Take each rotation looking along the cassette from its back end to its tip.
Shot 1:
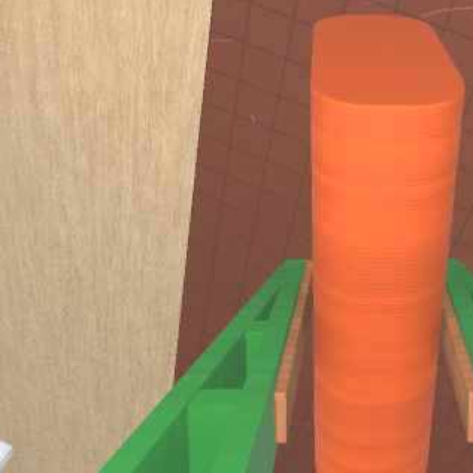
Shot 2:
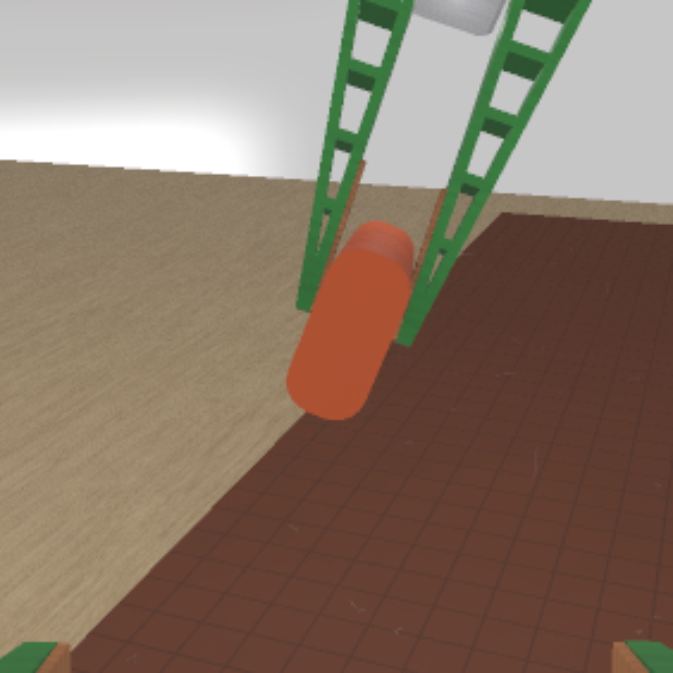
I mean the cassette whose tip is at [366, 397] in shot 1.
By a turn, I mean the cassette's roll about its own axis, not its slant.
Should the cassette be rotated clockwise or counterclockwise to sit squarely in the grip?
clockwise
